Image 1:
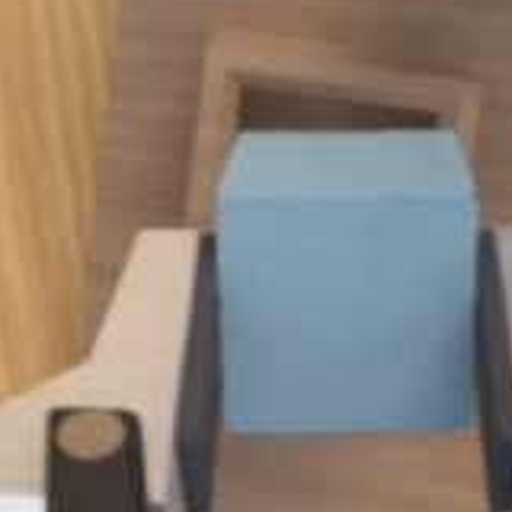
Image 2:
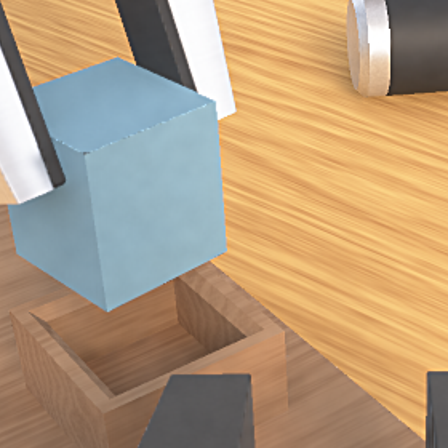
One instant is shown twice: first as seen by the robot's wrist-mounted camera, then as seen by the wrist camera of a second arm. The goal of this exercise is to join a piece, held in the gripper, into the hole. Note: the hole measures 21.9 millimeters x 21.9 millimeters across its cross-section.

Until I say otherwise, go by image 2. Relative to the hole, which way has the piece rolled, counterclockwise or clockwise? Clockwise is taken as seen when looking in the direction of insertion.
Counterclockwise

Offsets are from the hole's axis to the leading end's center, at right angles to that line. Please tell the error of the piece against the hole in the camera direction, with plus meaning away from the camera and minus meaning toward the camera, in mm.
-0.8 mm

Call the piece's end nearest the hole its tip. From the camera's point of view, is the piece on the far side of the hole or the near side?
The near side

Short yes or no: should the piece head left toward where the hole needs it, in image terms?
No

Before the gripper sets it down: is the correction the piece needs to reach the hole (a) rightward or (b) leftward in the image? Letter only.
a

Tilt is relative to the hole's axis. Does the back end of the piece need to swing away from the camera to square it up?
No
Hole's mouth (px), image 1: (326, 199)
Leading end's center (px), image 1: (348, 235)
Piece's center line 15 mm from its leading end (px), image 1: (347, 285)
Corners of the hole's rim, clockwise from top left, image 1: (239, 87), (441, 115), (410, 306), (214, 280)
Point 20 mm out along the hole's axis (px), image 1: (329, 252)
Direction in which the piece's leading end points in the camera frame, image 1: [0.01, -0.13, 0.99]
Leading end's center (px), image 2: (122, 253)
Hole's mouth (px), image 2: (144, 320)
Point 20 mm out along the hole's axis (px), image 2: (128, 204)
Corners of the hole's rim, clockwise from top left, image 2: (44, 312), (170, 261), (247, 328), (114, 387)
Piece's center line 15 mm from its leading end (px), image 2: (109, 157)
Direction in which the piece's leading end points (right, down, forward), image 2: [0.00, 0.81, 0.59]
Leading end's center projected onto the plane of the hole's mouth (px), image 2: (132, 325)
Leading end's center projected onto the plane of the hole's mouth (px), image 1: (344, 202)

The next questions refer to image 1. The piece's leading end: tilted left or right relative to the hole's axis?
Right

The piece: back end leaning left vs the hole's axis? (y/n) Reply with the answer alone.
Yes

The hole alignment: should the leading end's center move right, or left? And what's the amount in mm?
Left, 2.0 mm
